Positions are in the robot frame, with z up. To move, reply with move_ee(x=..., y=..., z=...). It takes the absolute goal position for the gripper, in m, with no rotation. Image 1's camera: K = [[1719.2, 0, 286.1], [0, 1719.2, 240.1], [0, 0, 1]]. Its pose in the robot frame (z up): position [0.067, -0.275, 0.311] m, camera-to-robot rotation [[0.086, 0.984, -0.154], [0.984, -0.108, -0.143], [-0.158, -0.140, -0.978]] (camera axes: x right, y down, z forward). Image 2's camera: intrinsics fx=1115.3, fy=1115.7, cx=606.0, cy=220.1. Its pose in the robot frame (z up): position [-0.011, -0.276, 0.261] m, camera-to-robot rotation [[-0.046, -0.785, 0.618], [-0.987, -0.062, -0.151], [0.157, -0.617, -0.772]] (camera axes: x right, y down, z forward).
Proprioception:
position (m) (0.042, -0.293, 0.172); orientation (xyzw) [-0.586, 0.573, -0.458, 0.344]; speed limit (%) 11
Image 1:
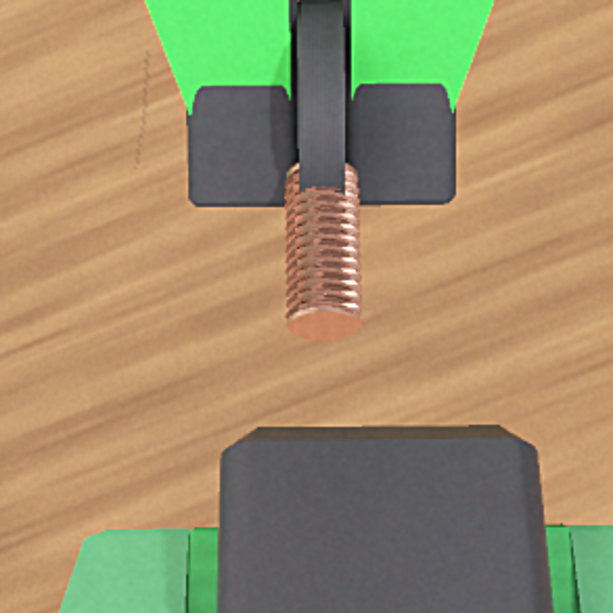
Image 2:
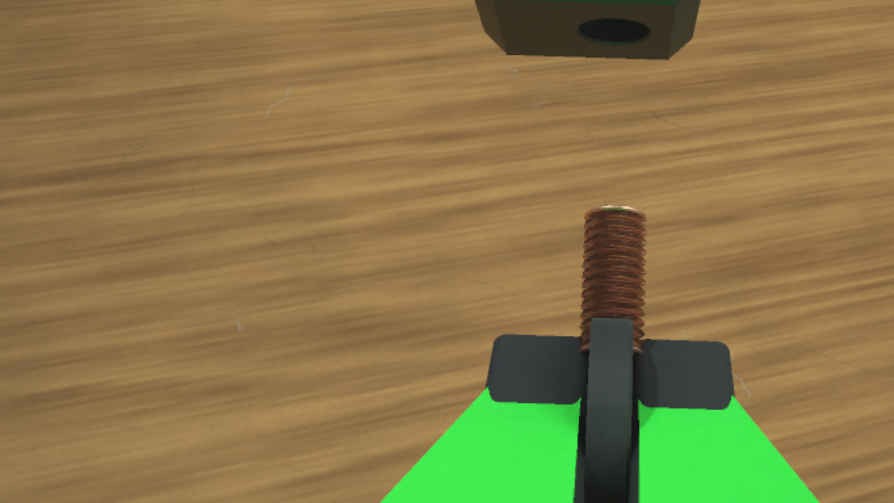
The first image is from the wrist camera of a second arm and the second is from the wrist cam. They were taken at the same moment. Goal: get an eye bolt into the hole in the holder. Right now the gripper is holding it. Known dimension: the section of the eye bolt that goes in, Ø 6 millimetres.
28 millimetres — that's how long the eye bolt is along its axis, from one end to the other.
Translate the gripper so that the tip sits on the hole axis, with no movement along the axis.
move_ee(x=0.040, y=-0.291, z=0.176)
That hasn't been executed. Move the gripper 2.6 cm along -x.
move_ee(x=0.016, y=-0.293, z=0.172)
